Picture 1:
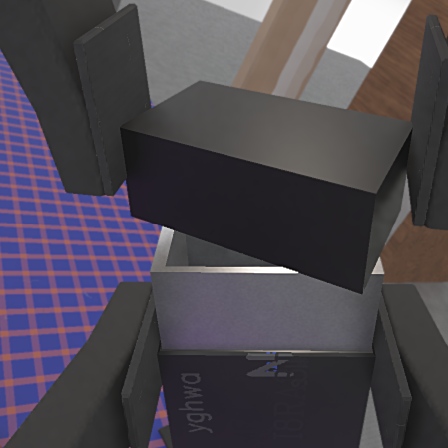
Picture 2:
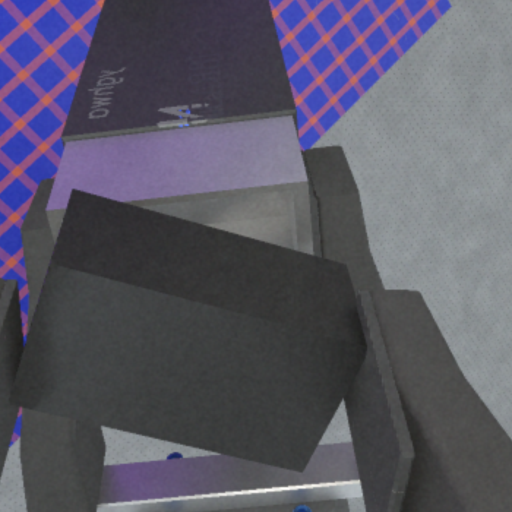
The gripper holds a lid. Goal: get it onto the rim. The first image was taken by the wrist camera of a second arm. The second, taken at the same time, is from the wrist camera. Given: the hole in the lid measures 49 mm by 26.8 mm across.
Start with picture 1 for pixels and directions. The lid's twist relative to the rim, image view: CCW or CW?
CW

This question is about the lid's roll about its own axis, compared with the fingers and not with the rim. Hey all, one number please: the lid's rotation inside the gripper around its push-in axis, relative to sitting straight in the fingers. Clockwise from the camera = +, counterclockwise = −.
16°

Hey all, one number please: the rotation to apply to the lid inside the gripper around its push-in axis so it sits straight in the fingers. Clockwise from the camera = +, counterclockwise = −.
-16°

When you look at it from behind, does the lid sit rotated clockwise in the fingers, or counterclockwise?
clockwise

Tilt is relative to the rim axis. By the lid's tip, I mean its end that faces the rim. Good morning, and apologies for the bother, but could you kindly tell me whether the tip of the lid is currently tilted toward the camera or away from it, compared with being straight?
Toward

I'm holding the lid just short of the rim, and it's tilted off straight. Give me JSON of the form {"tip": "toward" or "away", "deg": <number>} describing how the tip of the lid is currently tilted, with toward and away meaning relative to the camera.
{"tip": "toward", "deg": 3}

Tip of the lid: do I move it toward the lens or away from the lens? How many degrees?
Away from the lens, 3°

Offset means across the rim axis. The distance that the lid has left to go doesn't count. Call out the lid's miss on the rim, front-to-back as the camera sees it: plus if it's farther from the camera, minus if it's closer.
-3 mm
